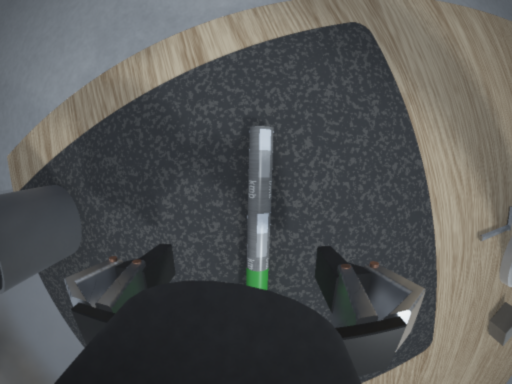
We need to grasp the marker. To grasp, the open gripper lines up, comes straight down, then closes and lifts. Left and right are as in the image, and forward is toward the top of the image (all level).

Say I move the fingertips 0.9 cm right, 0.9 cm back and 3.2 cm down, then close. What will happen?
It's held firmly, and lifts cleanly.

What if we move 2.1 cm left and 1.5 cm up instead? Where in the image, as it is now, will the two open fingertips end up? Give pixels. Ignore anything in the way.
[133, 266] and [283, 275]

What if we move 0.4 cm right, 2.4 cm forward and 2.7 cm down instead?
[189, 212] and [314, 213]

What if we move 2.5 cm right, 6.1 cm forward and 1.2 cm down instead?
[212, 159] and [353, 161]

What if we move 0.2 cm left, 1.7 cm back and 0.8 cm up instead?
[170, 288] and [313, 292]
